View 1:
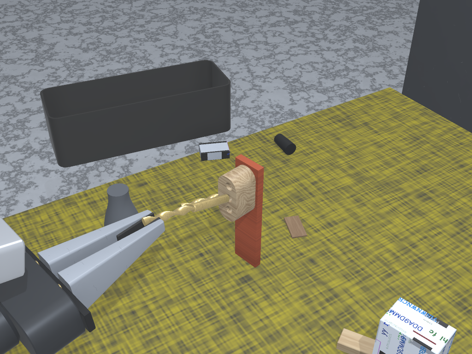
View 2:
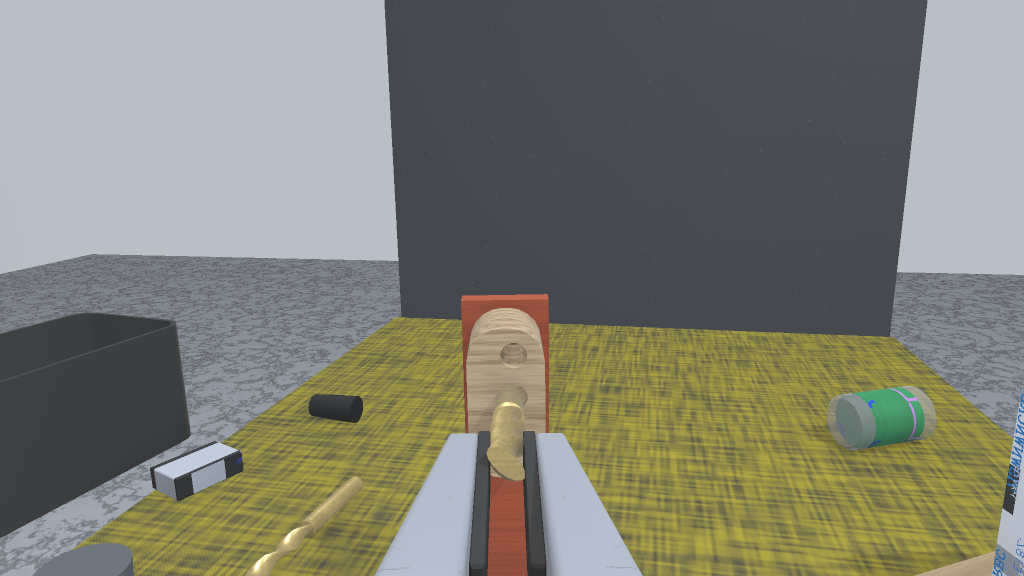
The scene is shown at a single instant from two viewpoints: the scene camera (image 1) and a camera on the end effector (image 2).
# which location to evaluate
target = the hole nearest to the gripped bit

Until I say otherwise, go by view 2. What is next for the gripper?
Tilt the gripped bit's rear end 16° farther from the camera, pivoting on its leading end. Shift the gripped bit 1.7 mm right. Then guide it straight in.

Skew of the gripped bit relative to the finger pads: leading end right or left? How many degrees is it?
Right, 1°
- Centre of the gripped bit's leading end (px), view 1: (227, 198)
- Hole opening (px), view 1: (228, 198)
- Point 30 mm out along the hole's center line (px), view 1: (206, 211)
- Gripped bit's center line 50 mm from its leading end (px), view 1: (189, 209)
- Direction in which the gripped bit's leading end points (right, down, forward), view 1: [0.69, -0.18, 0.70]
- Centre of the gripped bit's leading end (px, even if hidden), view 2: (509, 398)
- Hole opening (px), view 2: (514, 397)
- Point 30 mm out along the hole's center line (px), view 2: (515, 436)
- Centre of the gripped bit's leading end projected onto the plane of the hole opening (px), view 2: (509, 397)
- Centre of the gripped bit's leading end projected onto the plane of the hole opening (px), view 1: (227, 197)

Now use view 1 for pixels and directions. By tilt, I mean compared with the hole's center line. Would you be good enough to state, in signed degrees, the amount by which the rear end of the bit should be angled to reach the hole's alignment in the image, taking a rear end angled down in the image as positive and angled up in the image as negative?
+11°

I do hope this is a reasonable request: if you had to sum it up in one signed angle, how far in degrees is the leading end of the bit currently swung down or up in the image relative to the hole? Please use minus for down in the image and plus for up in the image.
-11°
